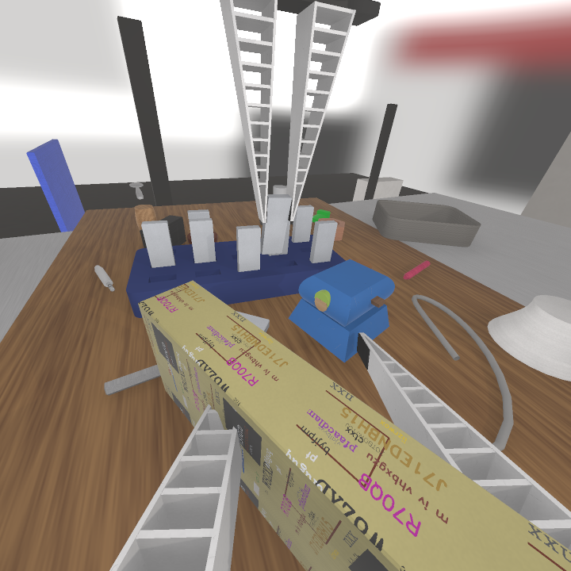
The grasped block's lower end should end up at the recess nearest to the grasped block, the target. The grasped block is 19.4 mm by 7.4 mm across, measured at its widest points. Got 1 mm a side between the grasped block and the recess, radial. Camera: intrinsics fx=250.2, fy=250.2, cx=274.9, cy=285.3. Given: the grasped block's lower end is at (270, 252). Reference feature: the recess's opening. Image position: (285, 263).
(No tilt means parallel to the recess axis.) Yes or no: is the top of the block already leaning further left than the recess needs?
no
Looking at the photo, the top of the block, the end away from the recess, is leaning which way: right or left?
right
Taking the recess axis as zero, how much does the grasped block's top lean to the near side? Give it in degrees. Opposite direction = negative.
+9
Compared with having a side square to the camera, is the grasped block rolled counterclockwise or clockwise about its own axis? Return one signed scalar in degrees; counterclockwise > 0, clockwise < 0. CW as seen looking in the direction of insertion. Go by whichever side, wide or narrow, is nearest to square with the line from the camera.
+22
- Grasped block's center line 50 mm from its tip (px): (278, 200)
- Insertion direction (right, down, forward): [-0.05, 0.83, 0.55]
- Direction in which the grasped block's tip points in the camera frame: [-0.13, 0.73, 0.67]
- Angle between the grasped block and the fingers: 10°
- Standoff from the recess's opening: 12.4 mm
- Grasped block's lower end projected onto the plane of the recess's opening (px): (270, 263)
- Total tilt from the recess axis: 10°
